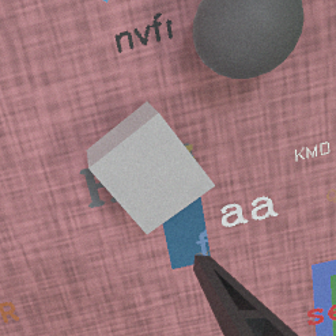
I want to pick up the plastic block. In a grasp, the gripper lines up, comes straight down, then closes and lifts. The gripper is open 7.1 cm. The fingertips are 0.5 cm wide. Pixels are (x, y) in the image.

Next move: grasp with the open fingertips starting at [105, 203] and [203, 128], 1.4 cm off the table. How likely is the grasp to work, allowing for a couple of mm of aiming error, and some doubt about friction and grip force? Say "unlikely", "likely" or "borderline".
likely
